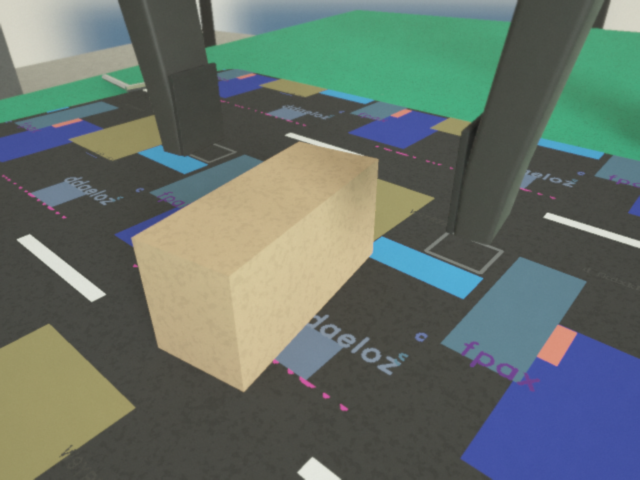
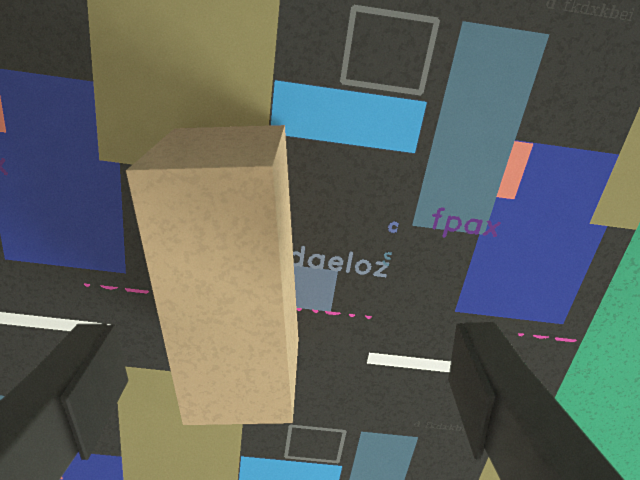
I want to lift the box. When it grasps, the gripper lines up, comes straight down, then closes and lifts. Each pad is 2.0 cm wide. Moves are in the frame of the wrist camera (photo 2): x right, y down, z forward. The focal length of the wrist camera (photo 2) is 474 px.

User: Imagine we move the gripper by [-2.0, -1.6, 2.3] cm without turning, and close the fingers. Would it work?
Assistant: Yes.

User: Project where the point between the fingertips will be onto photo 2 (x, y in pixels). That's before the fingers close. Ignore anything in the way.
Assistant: [228, 287]

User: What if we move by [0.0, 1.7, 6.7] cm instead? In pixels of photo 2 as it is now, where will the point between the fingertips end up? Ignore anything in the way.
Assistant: [298, 355]
